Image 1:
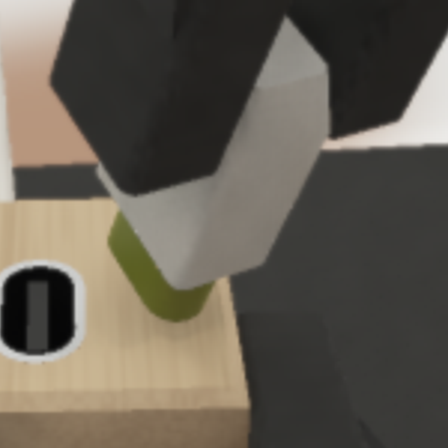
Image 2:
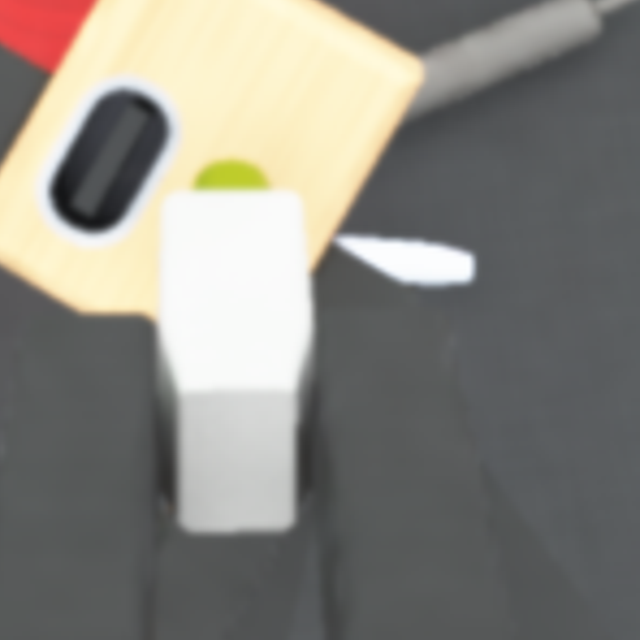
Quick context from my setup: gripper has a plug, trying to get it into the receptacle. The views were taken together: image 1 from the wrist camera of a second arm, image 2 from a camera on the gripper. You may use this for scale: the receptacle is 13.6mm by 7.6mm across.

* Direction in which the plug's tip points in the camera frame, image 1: [-0.23, 0.73, 0.64]
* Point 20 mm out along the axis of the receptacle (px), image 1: (31, 143)
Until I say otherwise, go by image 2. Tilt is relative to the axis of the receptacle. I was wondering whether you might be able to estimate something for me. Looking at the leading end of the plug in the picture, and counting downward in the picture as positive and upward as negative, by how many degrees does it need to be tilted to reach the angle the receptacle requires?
+19°
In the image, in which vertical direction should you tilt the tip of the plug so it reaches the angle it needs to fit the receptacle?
Down
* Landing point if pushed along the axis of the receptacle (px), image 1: (154, 298)
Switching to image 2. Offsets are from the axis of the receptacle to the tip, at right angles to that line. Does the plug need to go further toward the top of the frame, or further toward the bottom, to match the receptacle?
Further toward the top
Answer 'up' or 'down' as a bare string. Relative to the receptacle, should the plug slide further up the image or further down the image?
up
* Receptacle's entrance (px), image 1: (37, 309)
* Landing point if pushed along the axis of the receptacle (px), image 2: (234, 218)
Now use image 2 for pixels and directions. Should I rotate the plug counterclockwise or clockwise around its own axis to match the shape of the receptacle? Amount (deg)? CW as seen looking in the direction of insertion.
Clockwise, 30°
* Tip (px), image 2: (230, 225)
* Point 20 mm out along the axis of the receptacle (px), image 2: (72, 199)
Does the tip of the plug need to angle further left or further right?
Further right
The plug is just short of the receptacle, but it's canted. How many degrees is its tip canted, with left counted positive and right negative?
+5°
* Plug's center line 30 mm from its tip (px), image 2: (236, 432)
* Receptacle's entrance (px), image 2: (109, 161)
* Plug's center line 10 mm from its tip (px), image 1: (182, 207)
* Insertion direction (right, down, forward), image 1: [0.01, 0.89, 0.46]
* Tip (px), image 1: (154, 270)
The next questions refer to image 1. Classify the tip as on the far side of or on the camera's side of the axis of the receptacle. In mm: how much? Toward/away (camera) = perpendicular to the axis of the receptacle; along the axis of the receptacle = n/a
Far side, 1.5 mm
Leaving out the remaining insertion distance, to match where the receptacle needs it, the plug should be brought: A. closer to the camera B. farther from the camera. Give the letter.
A
